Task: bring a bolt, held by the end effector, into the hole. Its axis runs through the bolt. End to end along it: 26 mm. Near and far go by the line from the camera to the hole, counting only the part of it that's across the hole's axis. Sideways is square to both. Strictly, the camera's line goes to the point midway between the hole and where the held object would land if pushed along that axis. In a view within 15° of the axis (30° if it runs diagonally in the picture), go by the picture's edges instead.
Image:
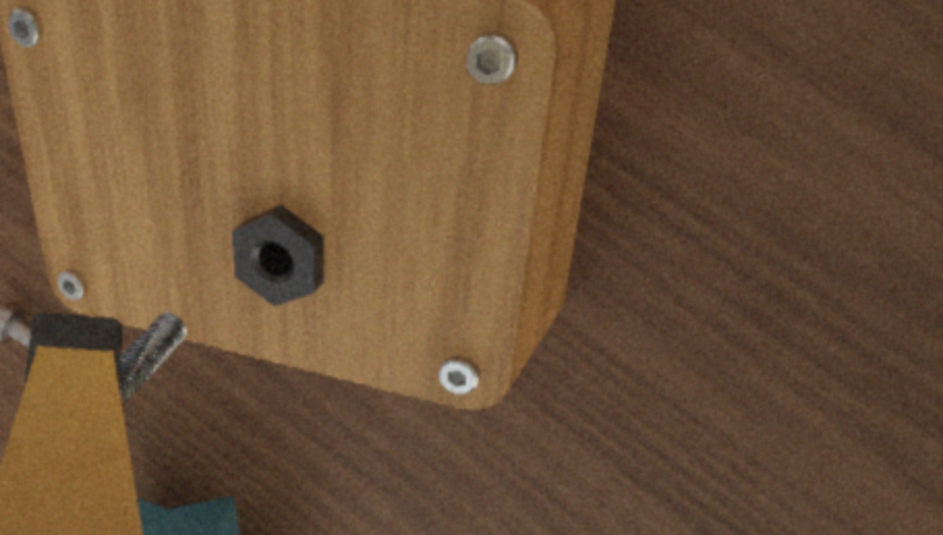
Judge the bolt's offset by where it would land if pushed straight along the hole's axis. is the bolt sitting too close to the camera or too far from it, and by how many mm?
too far from the camera, 2.7 mm
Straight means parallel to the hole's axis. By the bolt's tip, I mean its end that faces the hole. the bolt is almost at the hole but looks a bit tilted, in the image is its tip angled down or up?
its tip is angled up.
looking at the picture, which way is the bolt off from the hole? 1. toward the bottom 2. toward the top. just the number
2
